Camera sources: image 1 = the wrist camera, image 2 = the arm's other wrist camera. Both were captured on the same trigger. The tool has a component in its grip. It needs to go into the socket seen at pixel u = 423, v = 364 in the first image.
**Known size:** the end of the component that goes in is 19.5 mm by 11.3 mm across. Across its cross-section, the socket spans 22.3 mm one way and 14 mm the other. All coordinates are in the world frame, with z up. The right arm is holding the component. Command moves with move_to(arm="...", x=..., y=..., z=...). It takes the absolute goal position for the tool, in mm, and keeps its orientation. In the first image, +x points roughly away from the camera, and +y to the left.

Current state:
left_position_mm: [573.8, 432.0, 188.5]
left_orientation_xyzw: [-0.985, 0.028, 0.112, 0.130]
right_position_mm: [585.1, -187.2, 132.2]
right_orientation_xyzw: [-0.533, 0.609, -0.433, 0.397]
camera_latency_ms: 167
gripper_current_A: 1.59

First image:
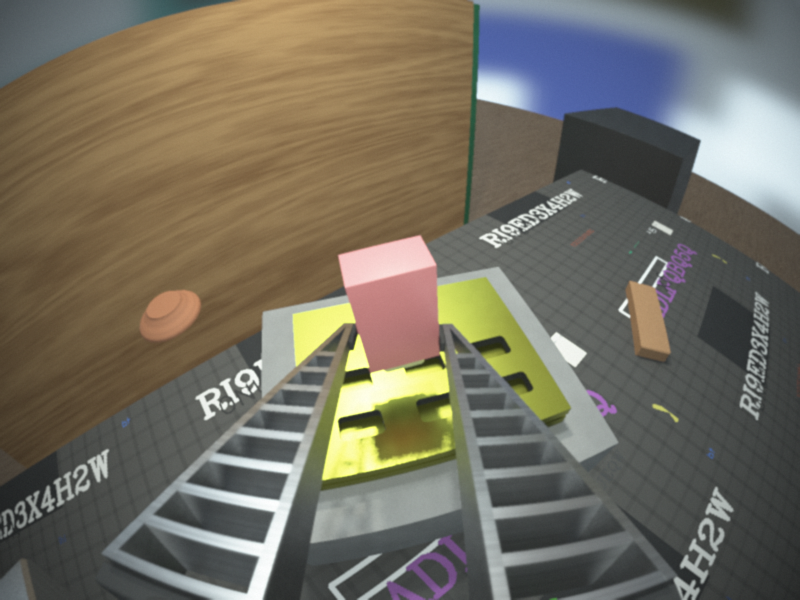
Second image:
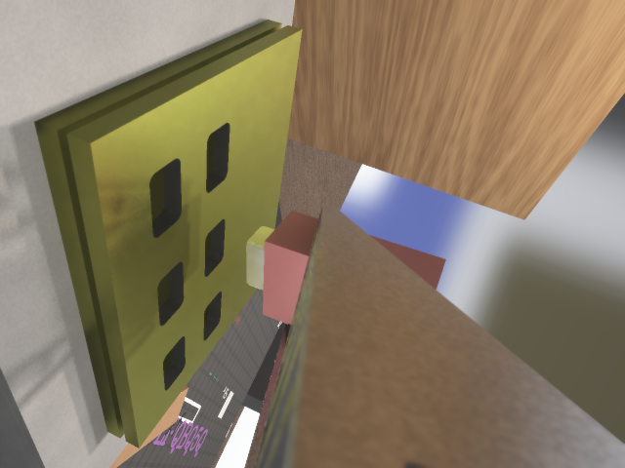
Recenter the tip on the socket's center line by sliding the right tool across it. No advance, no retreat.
move_to(arm="right", x=596.7, y=-199.6, z=132.2)
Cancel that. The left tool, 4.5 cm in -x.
move_to(arm="left", x=528.8, y=432.0, z=188.5)
